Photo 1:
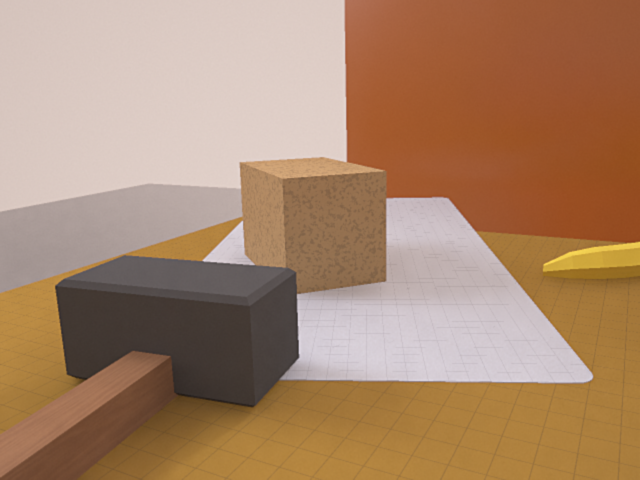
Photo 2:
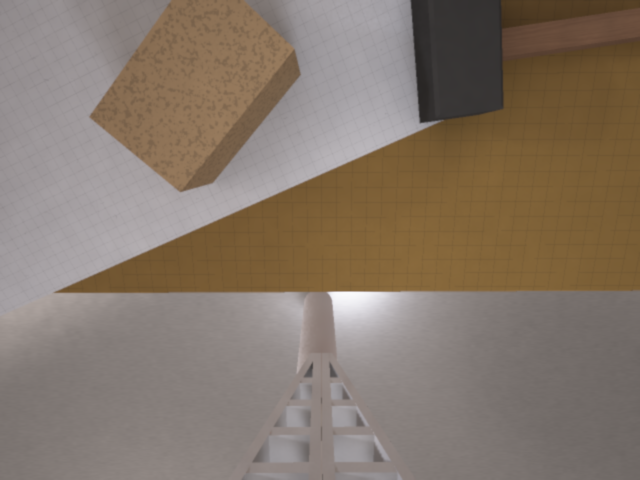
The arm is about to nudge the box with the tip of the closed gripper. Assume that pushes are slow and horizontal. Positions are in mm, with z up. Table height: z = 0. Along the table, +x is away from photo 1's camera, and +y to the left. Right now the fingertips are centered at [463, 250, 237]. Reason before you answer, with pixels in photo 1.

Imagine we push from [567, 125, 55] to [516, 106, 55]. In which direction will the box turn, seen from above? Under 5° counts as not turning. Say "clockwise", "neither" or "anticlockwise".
Center of mass: [307, 217]
Path: [278, 190] to [296, 198]
Looking along the push, its line passes 1 mm left of the center of mass.
That leaves almost no lever to turn it.
Answer: neither
